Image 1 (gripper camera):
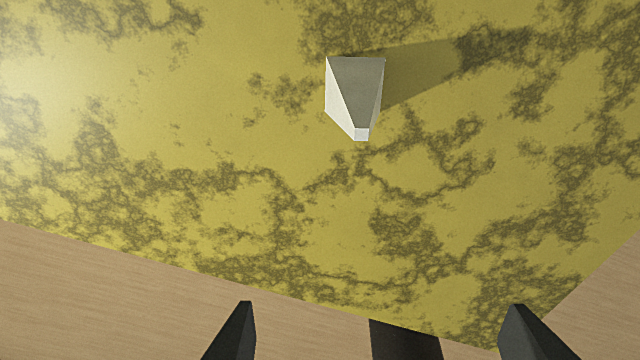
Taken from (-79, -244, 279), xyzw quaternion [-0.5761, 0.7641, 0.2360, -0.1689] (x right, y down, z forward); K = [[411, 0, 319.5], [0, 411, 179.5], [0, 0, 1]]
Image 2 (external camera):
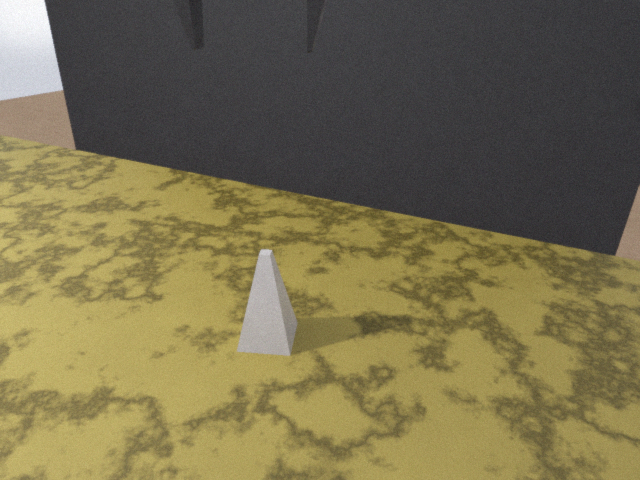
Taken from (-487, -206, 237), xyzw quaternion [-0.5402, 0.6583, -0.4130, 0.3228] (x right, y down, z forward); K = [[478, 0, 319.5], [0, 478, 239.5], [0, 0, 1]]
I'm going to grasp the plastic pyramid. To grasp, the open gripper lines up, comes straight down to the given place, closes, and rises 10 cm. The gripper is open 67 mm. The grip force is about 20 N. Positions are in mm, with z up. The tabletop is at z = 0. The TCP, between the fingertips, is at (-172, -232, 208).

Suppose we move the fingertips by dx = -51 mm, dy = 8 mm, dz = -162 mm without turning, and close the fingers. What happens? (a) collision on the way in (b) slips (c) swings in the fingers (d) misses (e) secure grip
d
